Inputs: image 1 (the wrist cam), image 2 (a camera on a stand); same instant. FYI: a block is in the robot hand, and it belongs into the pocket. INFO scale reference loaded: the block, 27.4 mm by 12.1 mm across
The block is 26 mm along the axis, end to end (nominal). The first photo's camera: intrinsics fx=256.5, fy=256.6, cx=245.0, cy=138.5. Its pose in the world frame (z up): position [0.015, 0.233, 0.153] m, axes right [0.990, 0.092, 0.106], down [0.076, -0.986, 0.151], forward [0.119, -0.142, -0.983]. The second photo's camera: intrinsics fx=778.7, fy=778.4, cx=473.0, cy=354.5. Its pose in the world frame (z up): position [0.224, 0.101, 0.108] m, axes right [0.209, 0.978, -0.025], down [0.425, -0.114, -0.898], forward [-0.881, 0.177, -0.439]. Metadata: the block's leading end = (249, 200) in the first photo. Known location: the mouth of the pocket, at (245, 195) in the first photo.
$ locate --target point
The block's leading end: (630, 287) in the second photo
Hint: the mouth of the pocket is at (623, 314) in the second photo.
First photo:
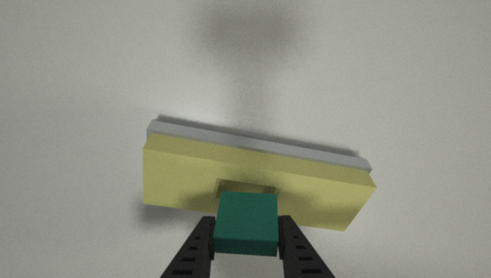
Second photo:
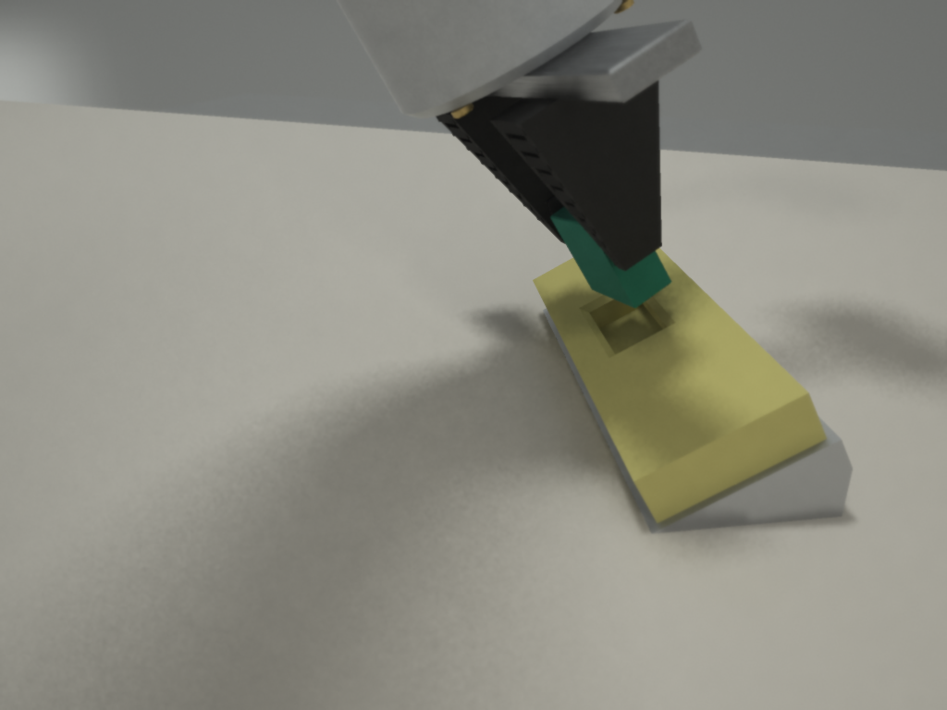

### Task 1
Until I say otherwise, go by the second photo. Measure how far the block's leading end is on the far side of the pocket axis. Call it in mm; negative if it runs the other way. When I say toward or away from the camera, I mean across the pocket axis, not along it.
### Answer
0
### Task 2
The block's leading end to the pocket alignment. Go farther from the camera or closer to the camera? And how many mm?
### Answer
0 mm
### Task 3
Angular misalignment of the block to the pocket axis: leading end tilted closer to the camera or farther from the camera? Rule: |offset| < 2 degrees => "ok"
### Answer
closer
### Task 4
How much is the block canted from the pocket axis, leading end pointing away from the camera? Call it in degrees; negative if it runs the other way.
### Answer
-4
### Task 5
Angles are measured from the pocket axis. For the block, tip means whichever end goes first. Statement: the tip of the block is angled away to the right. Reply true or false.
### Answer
true
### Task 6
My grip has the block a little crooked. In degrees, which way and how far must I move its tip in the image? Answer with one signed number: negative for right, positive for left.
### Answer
2°
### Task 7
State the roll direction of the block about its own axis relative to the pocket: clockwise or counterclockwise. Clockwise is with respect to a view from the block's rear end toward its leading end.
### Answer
counterclockwise
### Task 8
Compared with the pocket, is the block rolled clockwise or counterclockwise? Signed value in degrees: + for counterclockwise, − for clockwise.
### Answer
13
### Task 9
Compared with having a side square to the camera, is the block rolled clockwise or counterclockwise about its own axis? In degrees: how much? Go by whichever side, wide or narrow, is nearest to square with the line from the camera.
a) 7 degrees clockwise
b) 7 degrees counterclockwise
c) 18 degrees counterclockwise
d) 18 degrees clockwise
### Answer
c
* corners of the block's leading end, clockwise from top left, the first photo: (221, 190), (277, 193), (275, 209), (223, 206)
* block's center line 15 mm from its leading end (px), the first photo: (247, 225)
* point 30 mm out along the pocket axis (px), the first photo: (245, 246)
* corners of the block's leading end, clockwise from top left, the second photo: (592, 290), (625, 267), (672, 282), (635, 309)
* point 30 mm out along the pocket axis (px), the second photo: (578, 225)
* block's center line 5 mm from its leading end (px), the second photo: (622, 272)
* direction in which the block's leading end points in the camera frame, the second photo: [0.52, 0.78, 0.36]
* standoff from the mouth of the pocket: 7 mm
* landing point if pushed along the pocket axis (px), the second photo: (640, 307)
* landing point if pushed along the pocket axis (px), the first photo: (249, 189)
